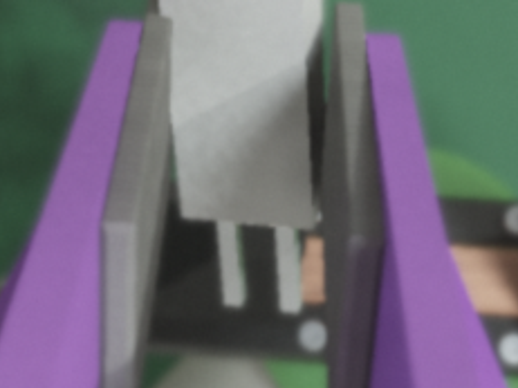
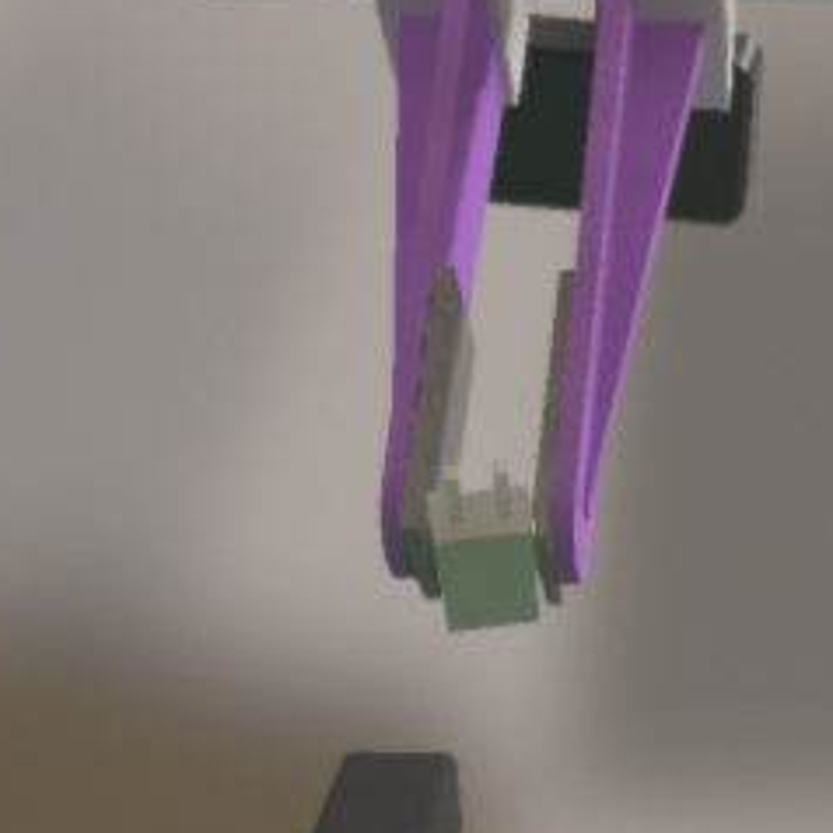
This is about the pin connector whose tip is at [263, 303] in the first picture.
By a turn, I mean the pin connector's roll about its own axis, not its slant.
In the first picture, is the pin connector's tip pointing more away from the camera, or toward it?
away
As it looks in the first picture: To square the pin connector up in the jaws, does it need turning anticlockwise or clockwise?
anticlockwise
